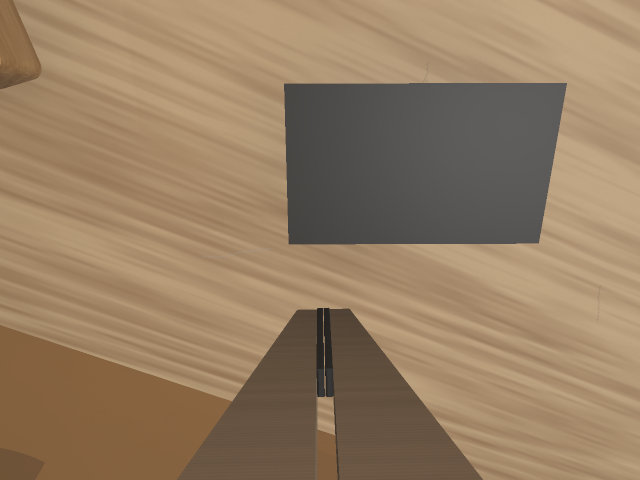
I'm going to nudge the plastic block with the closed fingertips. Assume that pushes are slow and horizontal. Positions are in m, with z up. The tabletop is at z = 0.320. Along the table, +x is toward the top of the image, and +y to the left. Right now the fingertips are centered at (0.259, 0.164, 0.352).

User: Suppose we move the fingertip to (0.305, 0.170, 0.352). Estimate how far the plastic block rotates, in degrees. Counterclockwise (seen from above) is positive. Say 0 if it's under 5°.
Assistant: -27

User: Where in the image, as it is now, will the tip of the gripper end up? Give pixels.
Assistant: (302, 172)

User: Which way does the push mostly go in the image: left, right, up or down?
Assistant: up

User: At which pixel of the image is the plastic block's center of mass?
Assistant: (403, 161)

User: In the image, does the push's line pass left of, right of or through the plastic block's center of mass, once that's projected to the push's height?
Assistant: Left of it

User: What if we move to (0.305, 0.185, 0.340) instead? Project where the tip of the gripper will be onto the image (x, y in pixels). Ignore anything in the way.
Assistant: (254, 168)

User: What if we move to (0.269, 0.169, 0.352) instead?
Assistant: (307, 289)
